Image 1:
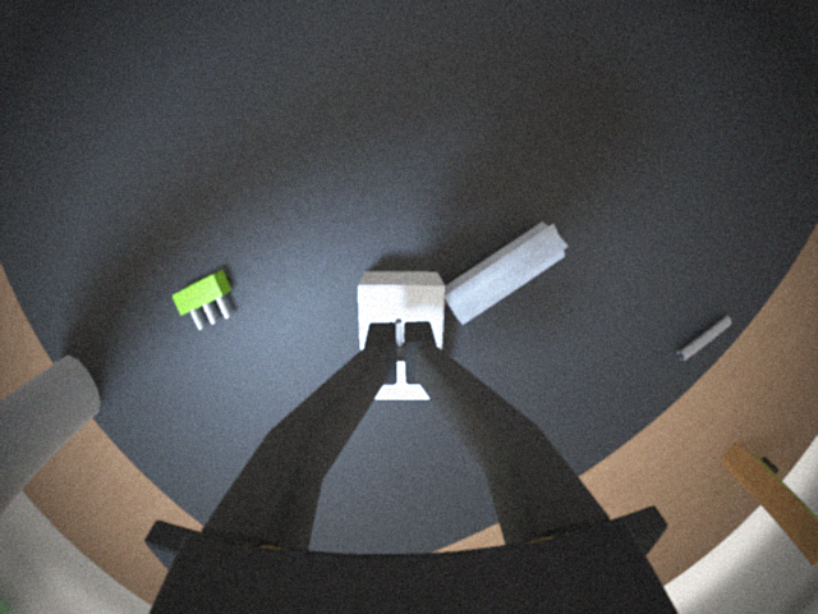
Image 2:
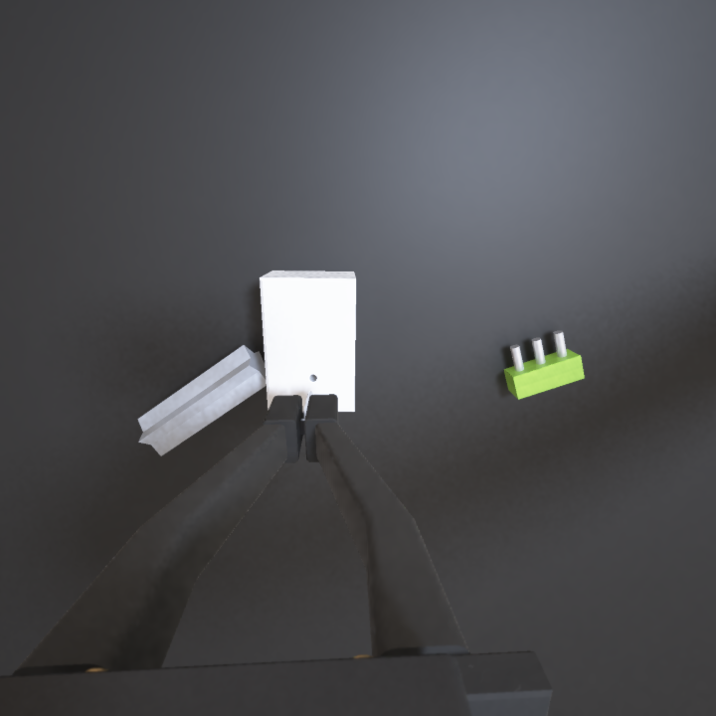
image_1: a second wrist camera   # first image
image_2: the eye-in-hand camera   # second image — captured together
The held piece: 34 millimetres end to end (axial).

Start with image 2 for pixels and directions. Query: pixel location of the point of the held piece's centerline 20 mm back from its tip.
(307, 410)
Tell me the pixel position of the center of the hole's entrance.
(312, 378)
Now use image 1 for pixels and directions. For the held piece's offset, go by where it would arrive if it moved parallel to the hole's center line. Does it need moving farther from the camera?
Yes.
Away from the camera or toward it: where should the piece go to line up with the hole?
Away from it
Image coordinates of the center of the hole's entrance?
(398, 321)
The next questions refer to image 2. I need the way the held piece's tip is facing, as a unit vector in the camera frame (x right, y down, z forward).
[-0.03, -0.31, 0.95]
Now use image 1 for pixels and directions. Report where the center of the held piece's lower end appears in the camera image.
(399, 323)
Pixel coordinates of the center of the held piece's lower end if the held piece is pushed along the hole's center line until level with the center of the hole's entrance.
(399, 316)
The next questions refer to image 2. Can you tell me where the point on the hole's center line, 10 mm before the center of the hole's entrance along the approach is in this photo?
(311, 386)
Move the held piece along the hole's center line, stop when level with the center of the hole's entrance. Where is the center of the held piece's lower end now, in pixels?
(312, 383)
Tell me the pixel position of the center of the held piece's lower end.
(311, 391)
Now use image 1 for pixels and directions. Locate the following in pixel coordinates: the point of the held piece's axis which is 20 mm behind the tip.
(400, 340)
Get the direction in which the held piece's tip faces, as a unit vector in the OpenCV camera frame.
[-0.04, -0.30, 0.95]
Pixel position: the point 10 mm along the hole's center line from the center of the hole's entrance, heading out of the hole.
(399, 328)
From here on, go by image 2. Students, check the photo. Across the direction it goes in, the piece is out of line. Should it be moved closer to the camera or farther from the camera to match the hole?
Closer
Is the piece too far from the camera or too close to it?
Too far from the camera, by 2.4 mm.
